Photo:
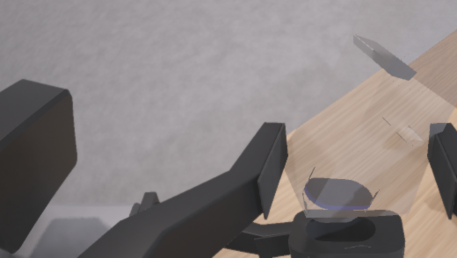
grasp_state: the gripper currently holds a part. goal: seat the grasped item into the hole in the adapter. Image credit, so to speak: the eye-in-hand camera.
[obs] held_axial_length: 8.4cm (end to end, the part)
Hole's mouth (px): [340, 228]
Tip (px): [330, 211]
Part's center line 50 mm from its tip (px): [404, 69]
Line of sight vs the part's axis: 53 deg
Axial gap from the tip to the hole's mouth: 8.3 mm
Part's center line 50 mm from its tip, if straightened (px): [324, 53]
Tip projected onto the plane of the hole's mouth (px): [331, 230]
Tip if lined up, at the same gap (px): [339, 209]
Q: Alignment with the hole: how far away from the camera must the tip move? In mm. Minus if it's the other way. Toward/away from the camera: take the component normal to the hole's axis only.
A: 0.9
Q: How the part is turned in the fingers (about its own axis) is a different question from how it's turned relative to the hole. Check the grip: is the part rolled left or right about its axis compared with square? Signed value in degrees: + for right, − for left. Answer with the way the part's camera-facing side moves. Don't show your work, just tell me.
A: 29
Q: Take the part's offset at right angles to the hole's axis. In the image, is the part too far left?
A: Yes
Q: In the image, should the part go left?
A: No
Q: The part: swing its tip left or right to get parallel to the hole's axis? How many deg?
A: Right, 24 deg
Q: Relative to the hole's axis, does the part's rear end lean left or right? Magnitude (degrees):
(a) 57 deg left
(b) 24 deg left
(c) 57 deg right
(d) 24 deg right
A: d
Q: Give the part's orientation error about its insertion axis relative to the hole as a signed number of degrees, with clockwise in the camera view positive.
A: -28°
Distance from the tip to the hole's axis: 3.2 mm
